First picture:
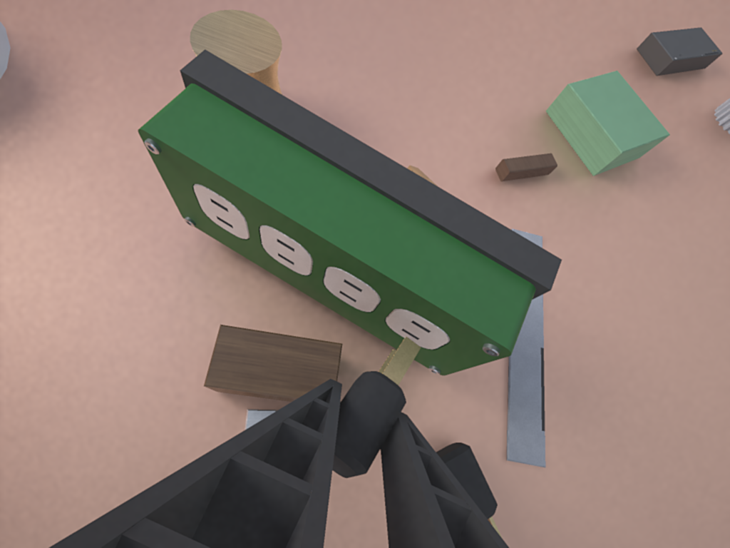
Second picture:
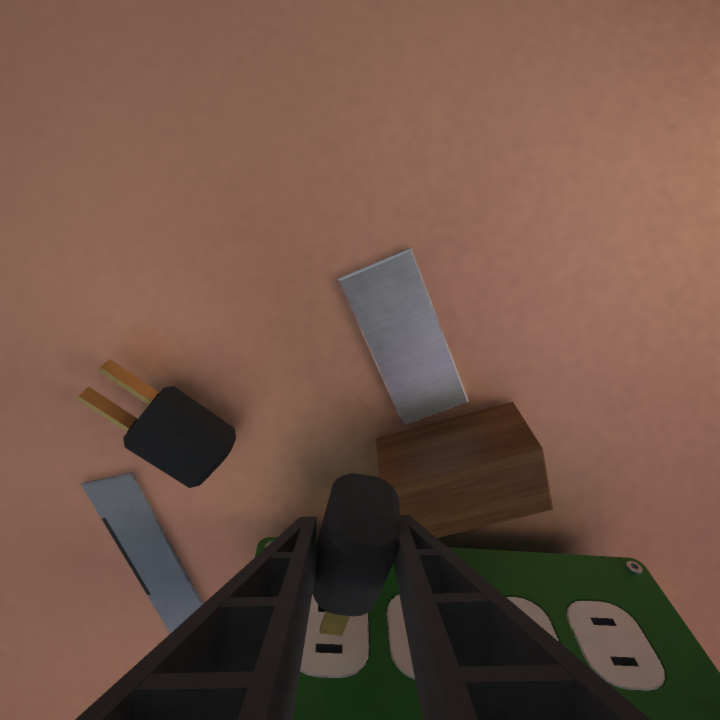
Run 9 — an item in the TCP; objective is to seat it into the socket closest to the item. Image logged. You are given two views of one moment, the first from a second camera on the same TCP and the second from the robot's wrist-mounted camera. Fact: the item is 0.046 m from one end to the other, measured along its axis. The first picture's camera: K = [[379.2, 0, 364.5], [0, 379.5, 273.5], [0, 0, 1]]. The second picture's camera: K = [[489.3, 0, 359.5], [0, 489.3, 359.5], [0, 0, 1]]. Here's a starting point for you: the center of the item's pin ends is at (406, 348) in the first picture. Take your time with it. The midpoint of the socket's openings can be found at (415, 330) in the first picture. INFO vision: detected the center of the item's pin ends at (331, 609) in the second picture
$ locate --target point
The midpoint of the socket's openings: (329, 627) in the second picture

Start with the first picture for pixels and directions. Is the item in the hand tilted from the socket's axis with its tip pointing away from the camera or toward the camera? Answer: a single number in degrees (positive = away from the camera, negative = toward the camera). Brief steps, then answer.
If it were straight, the item would be seen about 73° from end-on
It's seen about 61° from end-on
Its rear end leans 73 - 61 = 12° toward the camera, so its tip points away from the camera
Answer: 12

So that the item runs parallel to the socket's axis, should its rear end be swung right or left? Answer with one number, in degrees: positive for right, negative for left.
4

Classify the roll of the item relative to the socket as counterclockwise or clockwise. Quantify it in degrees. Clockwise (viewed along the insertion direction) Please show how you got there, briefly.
Across its tip, its midline runs from (399, 342) to (413, 353)
Matched to the socket, that would run from (399, 342) to (413, 353)
So it's rolled about 0°
Answer: 0 degrees

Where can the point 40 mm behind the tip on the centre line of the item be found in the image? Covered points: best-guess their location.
(345, 446)

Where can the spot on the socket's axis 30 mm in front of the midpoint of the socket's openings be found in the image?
(377, 404)

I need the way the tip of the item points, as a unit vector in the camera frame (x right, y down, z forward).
[0.53, -0.63, 0.57]

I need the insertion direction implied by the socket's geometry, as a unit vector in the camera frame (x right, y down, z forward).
[0.48, -0.78, 0.40]

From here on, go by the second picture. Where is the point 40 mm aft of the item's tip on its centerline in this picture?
(362, 523)

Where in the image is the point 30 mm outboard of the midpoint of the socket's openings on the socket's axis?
(338, 549)

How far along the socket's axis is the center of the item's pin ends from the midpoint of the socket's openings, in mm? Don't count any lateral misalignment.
7.6 mm

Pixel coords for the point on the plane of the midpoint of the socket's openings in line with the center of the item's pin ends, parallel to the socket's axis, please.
(329, 627)

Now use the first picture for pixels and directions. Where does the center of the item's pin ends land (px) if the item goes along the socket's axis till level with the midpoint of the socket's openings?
(415, 330)
